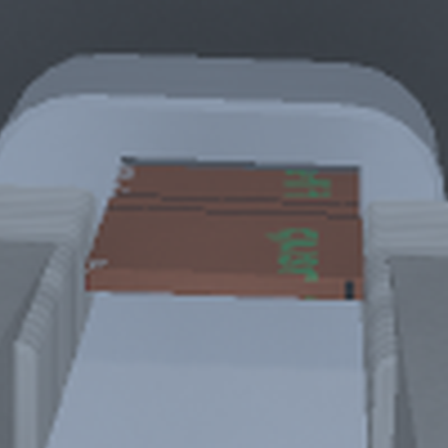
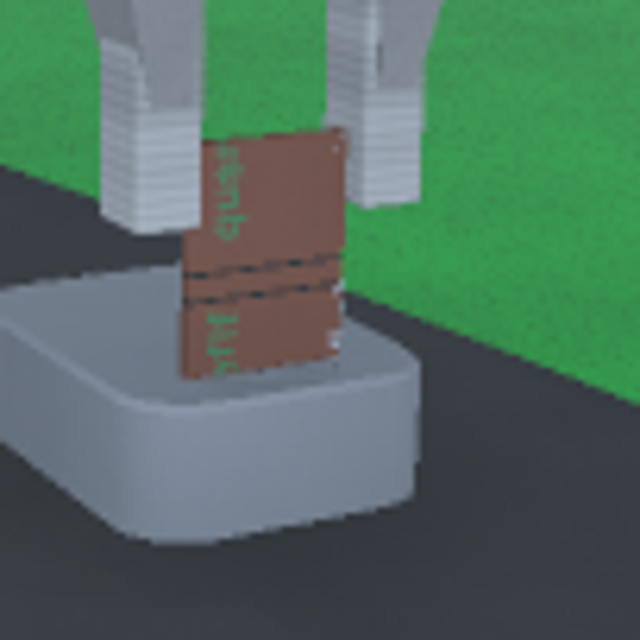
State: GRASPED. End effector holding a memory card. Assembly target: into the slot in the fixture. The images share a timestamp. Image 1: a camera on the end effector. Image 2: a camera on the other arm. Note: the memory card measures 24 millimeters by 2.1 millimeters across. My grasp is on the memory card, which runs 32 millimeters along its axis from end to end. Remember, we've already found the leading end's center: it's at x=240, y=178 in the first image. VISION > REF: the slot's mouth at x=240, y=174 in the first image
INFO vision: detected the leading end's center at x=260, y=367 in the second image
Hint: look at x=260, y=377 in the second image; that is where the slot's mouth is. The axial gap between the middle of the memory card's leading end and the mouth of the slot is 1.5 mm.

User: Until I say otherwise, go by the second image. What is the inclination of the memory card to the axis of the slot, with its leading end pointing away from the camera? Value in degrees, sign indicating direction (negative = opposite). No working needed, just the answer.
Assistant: 0
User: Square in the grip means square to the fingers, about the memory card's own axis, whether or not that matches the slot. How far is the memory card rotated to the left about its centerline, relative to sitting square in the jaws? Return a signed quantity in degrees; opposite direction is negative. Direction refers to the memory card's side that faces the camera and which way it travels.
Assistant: 0
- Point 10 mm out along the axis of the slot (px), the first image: x=236, y=203
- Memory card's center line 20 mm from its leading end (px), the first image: x=231, y=241
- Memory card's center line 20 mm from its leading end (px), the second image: x=264, y=224
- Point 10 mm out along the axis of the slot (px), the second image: x=262, y=306
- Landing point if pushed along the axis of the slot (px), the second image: x=260, y=377
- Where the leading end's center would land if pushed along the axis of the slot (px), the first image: x=240, y=174
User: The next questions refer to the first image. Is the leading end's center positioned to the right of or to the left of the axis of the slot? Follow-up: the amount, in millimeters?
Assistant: 0.0 mm
